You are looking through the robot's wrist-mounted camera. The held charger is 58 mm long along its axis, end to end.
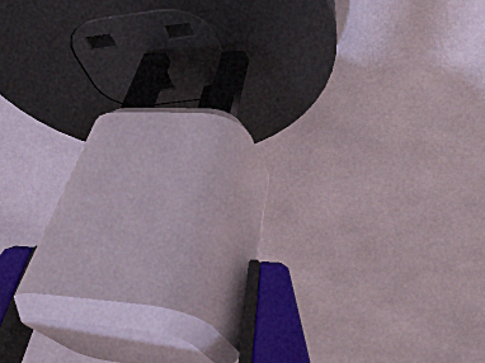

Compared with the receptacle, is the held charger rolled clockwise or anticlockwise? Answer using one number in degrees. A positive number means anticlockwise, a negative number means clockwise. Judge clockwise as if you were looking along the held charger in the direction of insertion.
-1
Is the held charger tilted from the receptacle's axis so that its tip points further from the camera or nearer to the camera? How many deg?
nearer, 8°
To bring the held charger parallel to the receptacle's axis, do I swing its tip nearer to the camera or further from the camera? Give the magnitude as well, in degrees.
further, 8°
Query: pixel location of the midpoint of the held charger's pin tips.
[207, 76]
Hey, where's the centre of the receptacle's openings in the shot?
[152, 61]
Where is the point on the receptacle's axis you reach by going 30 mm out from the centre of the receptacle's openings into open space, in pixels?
[116, 166]
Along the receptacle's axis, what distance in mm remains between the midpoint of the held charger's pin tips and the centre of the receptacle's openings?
1.3 mm
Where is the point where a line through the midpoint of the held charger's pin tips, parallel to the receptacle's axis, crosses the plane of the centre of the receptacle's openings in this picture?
[208, 73]
